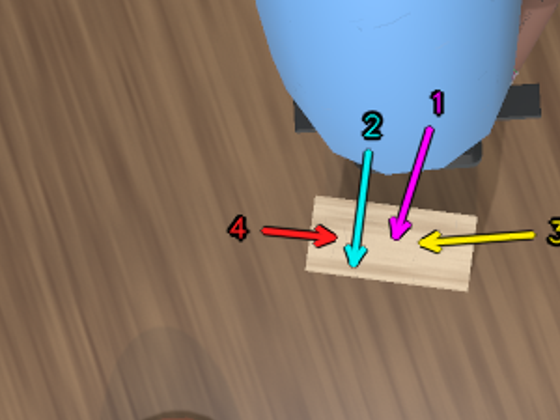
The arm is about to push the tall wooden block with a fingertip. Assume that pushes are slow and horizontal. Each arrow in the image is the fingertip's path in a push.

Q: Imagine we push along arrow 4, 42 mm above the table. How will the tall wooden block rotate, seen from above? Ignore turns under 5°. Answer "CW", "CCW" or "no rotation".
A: no rotation
